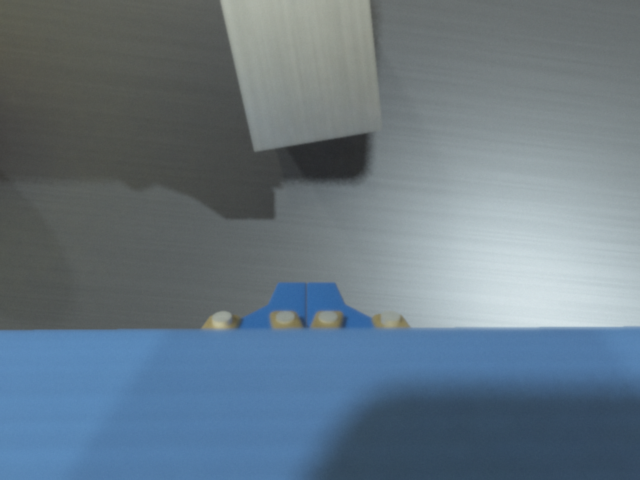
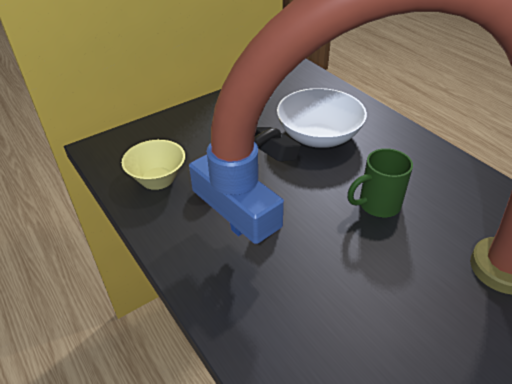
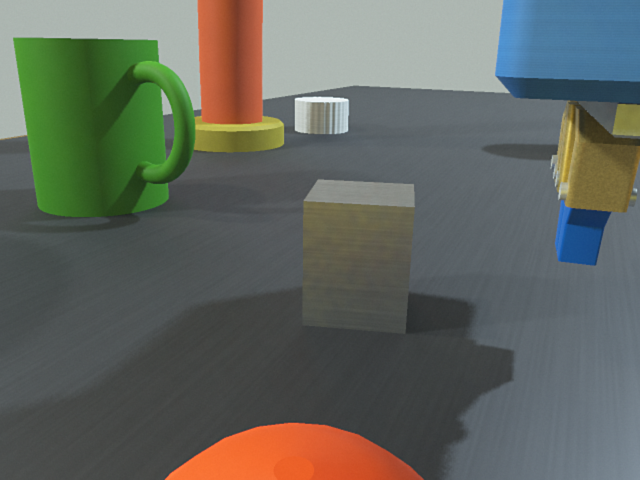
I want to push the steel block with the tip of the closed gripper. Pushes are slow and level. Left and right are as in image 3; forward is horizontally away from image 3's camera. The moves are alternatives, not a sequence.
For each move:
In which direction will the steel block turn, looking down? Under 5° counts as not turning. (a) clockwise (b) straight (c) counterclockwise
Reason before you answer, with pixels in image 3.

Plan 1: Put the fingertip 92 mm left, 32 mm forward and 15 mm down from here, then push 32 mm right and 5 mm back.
Center of mass: (359, 252)
Path: (267, 257) to (358, 263)
Looking along the push, its line passes 7 mm left of the center of mass.
Pushing on the left turns it clockwise.
Answer: a

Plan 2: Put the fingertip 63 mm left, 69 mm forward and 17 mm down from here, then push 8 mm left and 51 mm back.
Center of mass: (359, 252)
Path: (345, 232) to (329, 279)
Looking along the push, its line passes 9 mm right of the center of mass.
Pushing on the right turns it counterclockwise.
Answer: c
